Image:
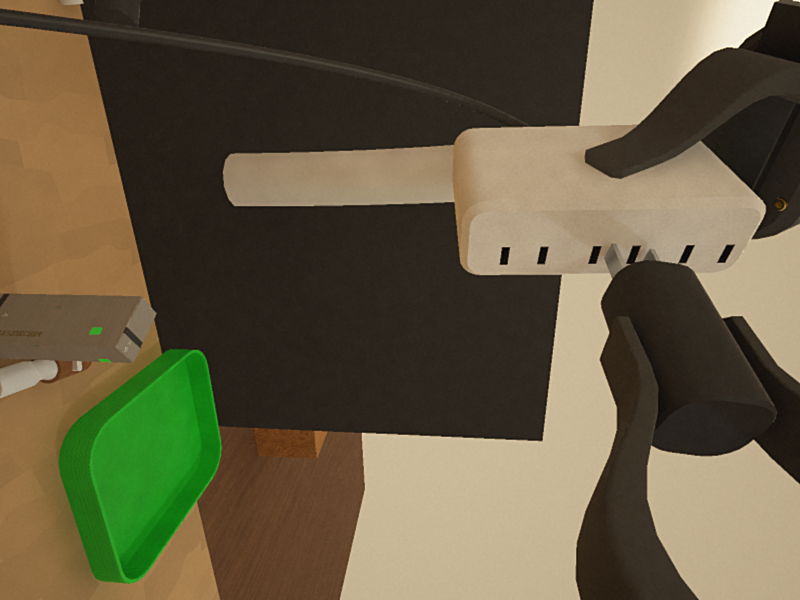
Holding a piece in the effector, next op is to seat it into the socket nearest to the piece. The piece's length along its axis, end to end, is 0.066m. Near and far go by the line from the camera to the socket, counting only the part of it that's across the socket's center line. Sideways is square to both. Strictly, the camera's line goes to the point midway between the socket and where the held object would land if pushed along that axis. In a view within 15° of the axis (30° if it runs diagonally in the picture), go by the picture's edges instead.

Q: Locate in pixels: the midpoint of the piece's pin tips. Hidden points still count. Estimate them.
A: (628, 253)
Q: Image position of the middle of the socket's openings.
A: (614, 255)
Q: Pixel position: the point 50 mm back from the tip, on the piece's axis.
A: (683, 373)
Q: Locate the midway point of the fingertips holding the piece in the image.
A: (664, 334)
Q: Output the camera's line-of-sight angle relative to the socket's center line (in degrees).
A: 42.7 deg
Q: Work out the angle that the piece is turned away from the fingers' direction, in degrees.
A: 2.7 deg
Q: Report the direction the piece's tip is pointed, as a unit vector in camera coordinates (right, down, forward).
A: [0.08, -0.68, 0.73]
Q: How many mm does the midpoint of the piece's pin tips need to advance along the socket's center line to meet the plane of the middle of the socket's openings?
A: 0.5 mm
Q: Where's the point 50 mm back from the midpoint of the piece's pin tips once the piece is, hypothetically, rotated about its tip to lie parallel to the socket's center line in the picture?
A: (693, 373)
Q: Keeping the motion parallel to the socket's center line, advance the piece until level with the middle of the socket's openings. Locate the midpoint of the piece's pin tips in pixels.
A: (628, 252)
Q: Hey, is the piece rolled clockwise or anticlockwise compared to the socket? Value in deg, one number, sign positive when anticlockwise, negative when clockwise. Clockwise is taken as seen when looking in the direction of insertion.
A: -8.6
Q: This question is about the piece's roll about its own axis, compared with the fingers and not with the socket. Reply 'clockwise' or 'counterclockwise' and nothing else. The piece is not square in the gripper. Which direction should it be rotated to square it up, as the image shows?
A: counterclockwise
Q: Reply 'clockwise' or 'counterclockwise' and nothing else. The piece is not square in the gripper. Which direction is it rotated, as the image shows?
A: clockwise
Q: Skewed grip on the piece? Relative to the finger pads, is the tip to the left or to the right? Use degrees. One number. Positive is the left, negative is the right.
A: -2.7
